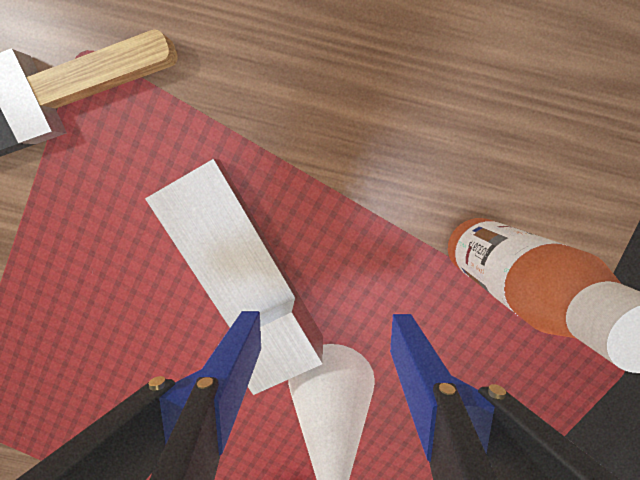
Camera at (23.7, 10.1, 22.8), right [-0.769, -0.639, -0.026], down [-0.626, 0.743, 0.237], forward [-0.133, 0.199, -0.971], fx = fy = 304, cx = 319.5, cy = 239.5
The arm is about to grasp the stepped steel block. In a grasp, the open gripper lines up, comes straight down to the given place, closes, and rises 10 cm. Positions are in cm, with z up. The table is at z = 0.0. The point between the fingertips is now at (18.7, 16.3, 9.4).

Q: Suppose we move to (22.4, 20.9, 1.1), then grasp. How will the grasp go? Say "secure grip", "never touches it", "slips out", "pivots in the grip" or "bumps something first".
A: bumps something first
